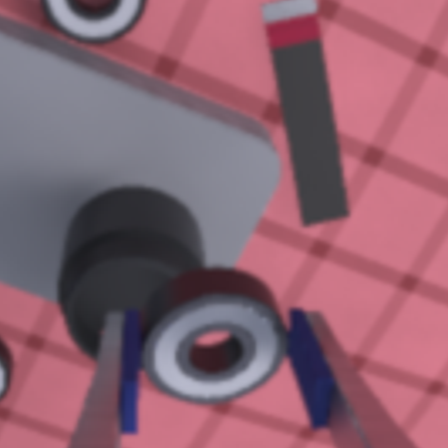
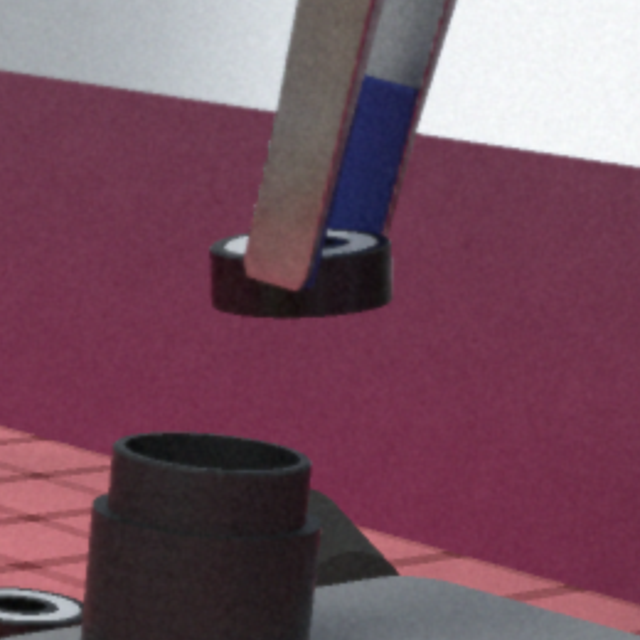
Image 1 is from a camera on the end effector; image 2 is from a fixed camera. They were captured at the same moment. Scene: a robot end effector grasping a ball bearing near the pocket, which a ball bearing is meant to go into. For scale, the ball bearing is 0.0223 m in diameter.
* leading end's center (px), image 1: (209, 323)
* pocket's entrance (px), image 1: (133, 318)
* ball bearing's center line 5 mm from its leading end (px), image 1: (213, 344)
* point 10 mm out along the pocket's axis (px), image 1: (132, 348)
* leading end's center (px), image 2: (301, 300)
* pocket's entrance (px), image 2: (212, 451)
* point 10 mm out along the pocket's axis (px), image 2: (219, 375)
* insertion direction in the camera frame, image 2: [-0.08, 0.96, 0.26]
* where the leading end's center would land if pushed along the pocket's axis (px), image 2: (283, 482)
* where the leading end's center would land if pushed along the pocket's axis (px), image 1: (199, 254)

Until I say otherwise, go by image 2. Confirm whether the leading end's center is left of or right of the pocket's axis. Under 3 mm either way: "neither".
right

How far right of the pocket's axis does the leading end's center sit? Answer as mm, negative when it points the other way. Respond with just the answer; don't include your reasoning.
9

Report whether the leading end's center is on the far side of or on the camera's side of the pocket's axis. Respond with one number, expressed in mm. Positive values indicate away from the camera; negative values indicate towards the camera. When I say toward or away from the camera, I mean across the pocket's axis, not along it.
-16

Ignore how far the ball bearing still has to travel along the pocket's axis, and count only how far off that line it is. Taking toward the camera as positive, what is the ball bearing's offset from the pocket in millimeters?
16 mm

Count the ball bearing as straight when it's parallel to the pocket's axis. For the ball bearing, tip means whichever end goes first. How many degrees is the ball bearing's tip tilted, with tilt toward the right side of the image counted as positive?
7°

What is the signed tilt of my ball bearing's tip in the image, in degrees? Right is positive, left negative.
7°

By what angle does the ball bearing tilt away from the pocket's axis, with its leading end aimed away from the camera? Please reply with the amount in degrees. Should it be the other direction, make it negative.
2

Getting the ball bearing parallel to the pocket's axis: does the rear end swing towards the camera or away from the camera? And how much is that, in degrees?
away, 2°

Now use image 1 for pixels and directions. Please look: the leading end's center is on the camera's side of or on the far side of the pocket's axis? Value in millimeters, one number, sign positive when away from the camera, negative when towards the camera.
-13

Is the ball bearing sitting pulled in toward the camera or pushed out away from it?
Pulled in toward the camera, 13 mm.
